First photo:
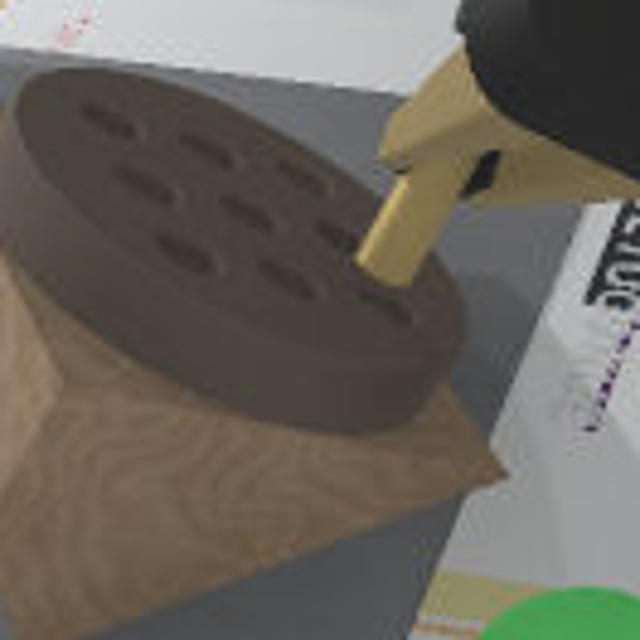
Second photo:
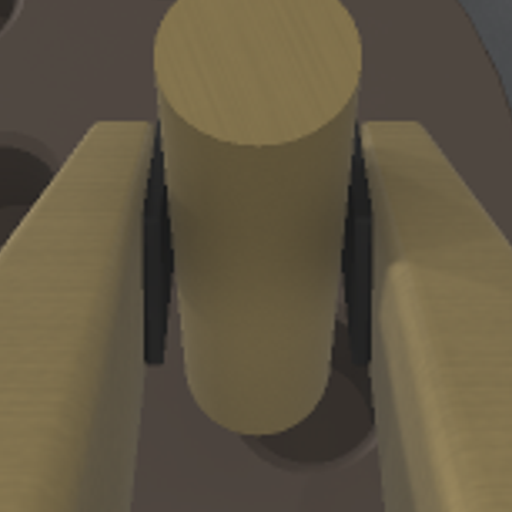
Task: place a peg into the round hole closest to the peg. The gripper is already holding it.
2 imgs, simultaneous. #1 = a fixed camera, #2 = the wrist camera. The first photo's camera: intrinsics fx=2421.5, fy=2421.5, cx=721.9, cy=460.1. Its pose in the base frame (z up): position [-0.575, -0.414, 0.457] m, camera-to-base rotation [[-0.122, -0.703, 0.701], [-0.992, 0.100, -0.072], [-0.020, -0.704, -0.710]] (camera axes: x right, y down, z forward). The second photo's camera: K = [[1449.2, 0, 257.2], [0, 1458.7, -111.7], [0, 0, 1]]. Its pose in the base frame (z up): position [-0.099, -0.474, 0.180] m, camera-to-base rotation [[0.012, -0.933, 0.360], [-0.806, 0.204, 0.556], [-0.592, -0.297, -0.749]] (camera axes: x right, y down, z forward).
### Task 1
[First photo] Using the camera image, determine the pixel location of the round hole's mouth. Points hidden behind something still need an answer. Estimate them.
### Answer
(388, 302)
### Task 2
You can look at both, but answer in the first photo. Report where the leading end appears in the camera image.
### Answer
(382, 270)
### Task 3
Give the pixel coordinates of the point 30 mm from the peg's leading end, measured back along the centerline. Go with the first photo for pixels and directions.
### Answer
(436, 172)
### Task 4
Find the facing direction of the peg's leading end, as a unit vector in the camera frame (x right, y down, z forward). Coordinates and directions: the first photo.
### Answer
[-0.51, 0.81, 0.29]
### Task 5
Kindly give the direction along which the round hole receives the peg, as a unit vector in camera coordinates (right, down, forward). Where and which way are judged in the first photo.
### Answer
[-0.53, 0.77, 0.36]
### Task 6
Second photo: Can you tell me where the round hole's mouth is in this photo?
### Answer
(310, 383)
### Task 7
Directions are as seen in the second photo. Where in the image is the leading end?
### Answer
(257, 361)
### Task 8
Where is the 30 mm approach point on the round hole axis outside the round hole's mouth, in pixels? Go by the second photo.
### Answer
(319, 295)
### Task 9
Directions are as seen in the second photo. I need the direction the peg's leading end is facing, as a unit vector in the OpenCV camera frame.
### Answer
[0.00, 0.63, 0.78]
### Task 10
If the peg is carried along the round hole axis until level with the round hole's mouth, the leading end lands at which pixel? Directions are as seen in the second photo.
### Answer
(257, 381)
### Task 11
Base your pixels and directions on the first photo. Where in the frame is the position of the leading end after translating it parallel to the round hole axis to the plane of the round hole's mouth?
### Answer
(368, 294)
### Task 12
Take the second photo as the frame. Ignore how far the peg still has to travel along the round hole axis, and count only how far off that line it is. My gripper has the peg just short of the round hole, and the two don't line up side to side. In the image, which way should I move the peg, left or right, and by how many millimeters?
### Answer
Right, 5.9 mm
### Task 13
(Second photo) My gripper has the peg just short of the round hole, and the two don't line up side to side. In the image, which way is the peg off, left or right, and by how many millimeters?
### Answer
Left, 5.9 mm
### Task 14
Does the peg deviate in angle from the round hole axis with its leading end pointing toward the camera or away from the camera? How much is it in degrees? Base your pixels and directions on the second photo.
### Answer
Toward, 5 degrees
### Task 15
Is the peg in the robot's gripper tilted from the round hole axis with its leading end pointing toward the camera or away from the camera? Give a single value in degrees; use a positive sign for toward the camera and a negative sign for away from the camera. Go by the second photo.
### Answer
5
